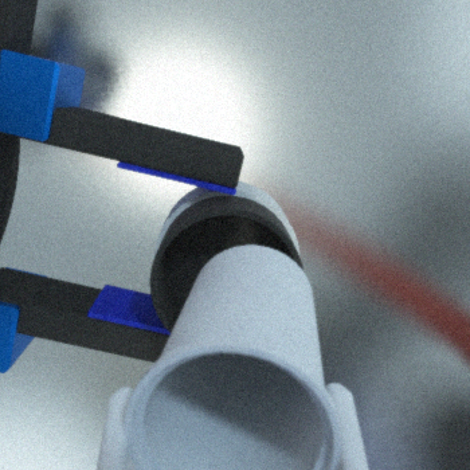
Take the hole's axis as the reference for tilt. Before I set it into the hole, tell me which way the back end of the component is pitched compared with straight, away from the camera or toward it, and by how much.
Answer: Away from the camera by 5°
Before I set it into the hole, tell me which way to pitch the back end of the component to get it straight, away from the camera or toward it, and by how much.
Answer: Toward the camera by 5°
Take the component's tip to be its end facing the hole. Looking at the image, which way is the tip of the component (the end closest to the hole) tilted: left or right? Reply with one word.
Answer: right
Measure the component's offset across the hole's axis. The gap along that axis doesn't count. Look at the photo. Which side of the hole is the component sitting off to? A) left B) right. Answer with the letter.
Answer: B
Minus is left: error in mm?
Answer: 6 mm
